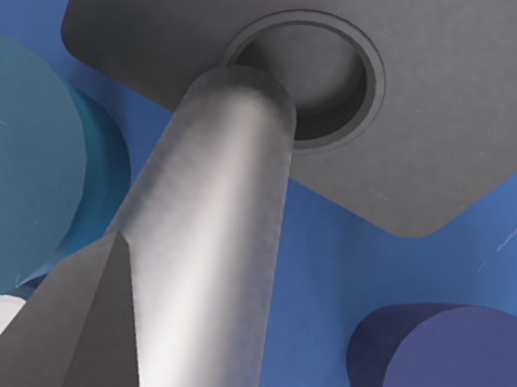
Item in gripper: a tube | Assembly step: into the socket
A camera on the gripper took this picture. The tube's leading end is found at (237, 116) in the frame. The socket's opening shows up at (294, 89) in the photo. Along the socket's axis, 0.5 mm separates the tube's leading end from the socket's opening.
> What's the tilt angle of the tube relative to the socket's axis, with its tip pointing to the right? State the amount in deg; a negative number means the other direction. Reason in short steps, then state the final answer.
Tip at (237, 116)
50 mm back along its center line: (197, 227)
If it were straight, that would be at (202, 227)
The difference has a component of 4.3 px to the left
At about 4.51 px/mm, that's 4.3 / 4.51 = 1.0 mm
Its rear end leans asin(1.0 / 50) = 1° that way, so its tip points to the right
=> 1

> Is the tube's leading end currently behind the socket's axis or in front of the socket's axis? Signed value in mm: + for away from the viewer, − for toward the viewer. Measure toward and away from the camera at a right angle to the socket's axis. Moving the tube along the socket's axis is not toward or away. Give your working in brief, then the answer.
Tip at (237, 116), socket at (294, 89)
Gap along the axis ≈ 0.5 mm
Pushed straight in, it lands at (237, 115)
Its miss has a component of 36.2 px away from the viewer
Scale that way ≈ 2.89 px/mm
Offset = 36.2 / 2.89 = 12.5 mm
=> 12.5
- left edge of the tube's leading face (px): (183, 104)
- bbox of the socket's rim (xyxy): [229, 27, 367, 144]
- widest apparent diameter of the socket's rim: 138 px
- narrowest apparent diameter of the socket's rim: 116 px
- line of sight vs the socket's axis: 27°
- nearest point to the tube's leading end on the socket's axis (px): (294, 90)
